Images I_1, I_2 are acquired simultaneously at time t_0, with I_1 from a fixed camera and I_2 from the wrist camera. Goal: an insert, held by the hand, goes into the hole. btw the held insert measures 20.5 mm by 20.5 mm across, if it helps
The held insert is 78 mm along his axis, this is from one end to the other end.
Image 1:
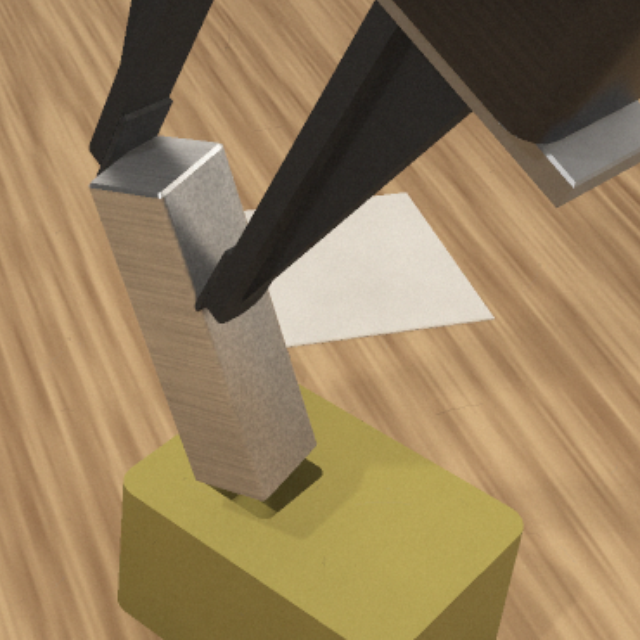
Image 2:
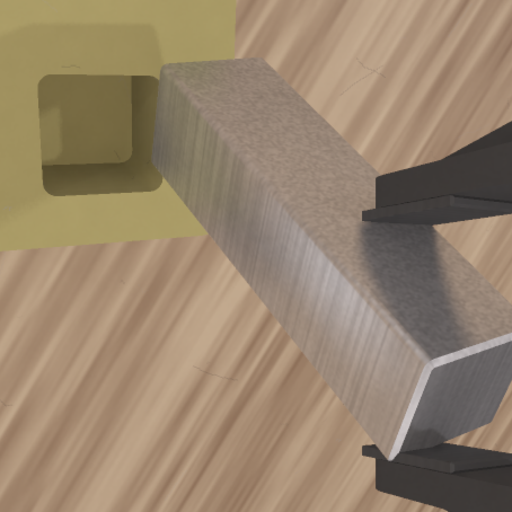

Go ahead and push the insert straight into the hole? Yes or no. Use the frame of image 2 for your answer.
No. Tilt the insert's back end 7° left and 19° toward the top of the picture, pivoting on its tip. Move the insert 15.1 mm left and 7.3 mm toward the bottom of the picture. Then slide it straight in.
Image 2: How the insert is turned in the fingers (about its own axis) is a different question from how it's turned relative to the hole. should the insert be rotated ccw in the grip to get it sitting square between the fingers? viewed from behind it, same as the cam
no
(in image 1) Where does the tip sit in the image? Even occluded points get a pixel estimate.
(256, 463)
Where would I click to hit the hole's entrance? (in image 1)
(257, 472)
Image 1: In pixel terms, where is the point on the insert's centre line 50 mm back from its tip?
(193, 277)
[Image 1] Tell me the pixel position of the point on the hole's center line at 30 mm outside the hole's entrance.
(268, 373)
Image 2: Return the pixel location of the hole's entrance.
(103, 136)
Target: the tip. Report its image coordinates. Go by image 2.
(206, 109)
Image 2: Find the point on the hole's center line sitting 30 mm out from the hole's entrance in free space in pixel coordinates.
(149, 179)
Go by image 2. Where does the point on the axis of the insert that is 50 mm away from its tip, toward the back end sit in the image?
(356, 276)
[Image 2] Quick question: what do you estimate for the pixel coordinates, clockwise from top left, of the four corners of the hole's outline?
(36, 73), (162, 75), (162, 191), (43, 197)
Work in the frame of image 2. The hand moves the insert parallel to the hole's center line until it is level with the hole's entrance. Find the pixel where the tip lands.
(174, 88)
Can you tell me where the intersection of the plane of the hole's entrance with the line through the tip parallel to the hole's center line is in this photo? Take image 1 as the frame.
(250, 522)
